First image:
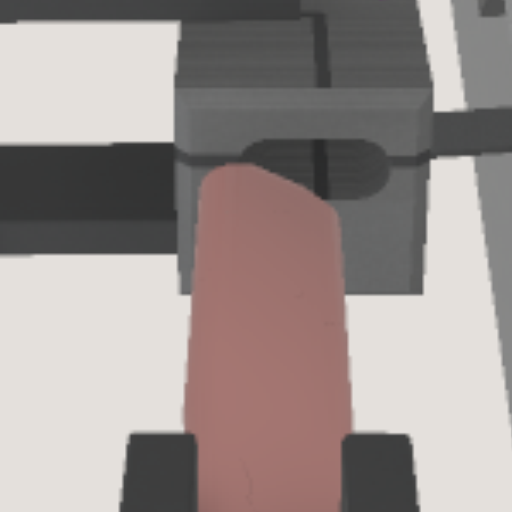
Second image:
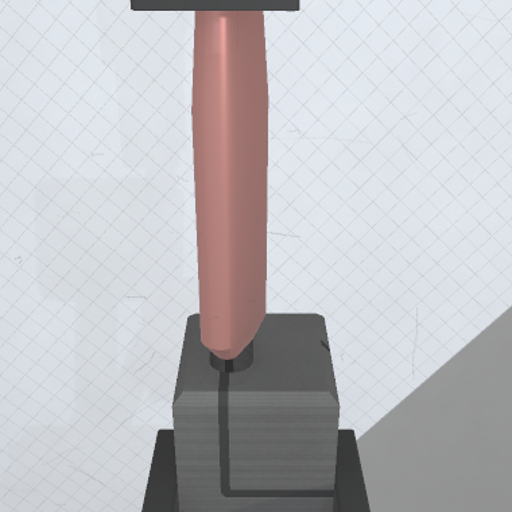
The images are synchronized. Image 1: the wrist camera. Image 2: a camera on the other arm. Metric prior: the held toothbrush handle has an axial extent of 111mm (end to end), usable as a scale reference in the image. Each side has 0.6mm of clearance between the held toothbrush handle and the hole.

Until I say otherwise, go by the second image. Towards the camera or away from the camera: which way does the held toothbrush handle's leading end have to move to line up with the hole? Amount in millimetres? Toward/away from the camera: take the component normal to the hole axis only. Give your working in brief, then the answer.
The second image: leading end at (234, 344), hole at (232, 345)
The first image: leading end at (270, 189), hole at (313, 169)
Let g be the gap along the axis, d the offset away from the second image's camera, and s the offset to the right in the second image
s ≈ 0.5 mm
In the second image it looks 0.1 mm out along the axis: 0.83 g + 0.55 d = 0.1
In the first image it looks -4.9 mm across the axis (right is positive): 1.0 d - 0.02 s = -4.9
Solving: g = 3.4 mm, d = -4.9 mm
Final answer: Away, 4.9 mm
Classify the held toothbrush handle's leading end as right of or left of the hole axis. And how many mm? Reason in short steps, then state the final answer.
Leading end at (234, 344), hole at (232, 345)
Gap along the axis ≈ 3.4 mm
Pushed straight in, it lands at (235, 360)
Its miss has a component of 2.8 px right
Scale that way ≈ 5.48 px/mm
Offset = 2.8 / 5.48 = 0.5 mm
Final answer: Right, 0.5 mm
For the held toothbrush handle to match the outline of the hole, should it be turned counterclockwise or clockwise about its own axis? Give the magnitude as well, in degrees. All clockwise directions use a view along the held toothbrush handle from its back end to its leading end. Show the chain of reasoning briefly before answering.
Across its leading end, its midline runs from (224, 341) to (245, 347)
Matched to the hole, that would run from (223, 344) to (246, 344)
So it's rolled about 26° clockwise
Final answer: Counterclockwise, 26 degrees
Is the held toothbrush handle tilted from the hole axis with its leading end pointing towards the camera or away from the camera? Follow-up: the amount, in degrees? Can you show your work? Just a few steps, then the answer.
If it were straight, the held toothbrush handle would be seen about 57° from end-on
It's seen about 56° from end-on
Its back end leans 57 - 56 = 1° towards the camera, so its leading end points away from the camera
Final answer: Away, 1 degree
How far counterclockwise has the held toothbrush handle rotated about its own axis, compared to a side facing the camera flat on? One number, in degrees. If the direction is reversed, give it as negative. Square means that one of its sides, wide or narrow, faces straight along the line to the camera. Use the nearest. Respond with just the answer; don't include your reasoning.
-28
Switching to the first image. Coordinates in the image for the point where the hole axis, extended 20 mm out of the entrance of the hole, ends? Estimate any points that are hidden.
(318, 267)
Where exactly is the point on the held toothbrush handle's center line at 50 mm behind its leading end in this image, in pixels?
(269, 493)
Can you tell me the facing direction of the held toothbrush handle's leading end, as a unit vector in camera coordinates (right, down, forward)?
[0.02, -0.46, 0.89]
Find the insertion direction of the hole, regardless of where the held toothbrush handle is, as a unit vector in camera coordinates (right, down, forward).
[0.01, -0.46, 0.89]
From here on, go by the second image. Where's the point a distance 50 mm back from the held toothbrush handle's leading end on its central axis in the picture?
(230, 50)
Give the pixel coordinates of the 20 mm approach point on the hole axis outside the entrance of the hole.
(230, 247)
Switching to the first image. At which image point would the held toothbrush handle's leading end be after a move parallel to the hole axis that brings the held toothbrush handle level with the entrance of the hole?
(270, 174)
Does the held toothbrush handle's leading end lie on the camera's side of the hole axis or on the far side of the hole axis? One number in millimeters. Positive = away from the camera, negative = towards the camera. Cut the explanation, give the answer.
0.5
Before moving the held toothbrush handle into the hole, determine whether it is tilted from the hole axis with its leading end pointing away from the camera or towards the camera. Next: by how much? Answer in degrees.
0 degrees
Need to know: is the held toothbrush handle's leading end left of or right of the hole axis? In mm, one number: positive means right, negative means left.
-4.9
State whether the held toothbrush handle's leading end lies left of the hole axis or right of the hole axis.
Left
